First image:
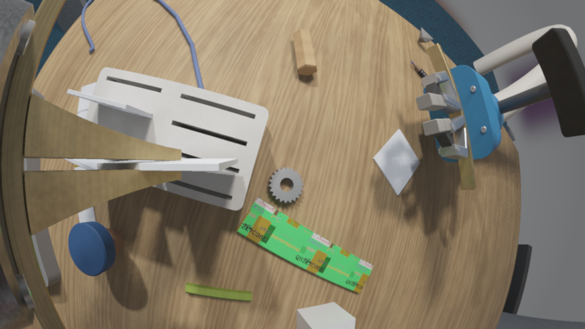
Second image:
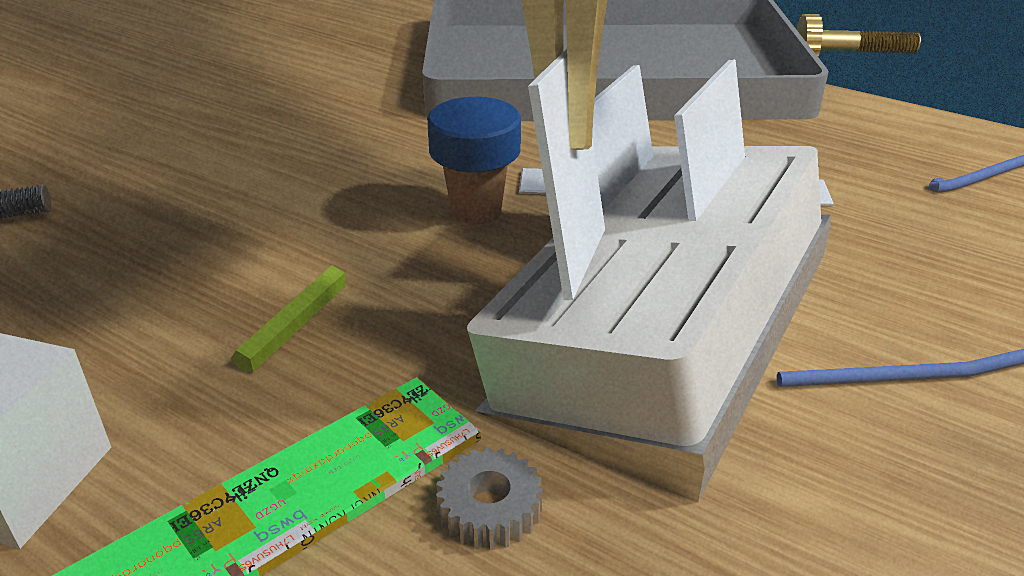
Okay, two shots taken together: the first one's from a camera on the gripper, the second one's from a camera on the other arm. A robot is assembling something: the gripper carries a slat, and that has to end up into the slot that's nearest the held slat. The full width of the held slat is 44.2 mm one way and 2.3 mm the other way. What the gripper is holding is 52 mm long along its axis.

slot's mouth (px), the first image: [200, 160]
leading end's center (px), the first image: [196, 160]
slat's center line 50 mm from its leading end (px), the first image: [151, 166]
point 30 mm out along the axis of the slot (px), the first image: [187, 164]
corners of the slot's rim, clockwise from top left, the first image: [164, 147], [239, 169], [238, 173], [163, 151]
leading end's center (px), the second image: [586, 262]
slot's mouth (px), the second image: [588, 279]
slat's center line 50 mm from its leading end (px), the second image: [557, 71]
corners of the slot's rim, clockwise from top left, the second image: [618, 239], [627, 239], [553, 326], [543, 325]
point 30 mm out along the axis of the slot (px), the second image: [566, 175]
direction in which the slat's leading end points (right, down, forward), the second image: [0.17, 0.90, 0.41]
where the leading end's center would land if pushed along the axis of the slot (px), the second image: [589, 277]
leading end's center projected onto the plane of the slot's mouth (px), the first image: [198, 160]
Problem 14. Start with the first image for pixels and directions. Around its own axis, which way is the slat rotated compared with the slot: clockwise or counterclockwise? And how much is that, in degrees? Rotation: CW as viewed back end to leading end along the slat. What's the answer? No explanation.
counterclockwise, 16°
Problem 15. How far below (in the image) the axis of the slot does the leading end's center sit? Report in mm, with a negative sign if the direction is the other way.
-0.1
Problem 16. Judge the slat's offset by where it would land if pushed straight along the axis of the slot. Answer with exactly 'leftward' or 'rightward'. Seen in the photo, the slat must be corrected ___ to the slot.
rightward
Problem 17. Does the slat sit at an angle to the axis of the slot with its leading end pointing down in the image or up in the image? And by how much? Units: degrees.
down, 1°
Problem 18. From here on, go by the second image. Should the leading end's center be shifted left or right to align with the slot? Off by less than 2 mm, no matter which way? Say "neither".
neither
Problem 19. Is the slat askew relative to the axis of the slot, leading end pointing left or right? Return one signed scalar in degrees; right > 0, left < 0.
-3
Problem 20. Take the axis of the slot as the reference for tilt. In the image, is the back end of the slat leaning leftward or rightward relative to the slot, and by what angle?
Rightward, 3°
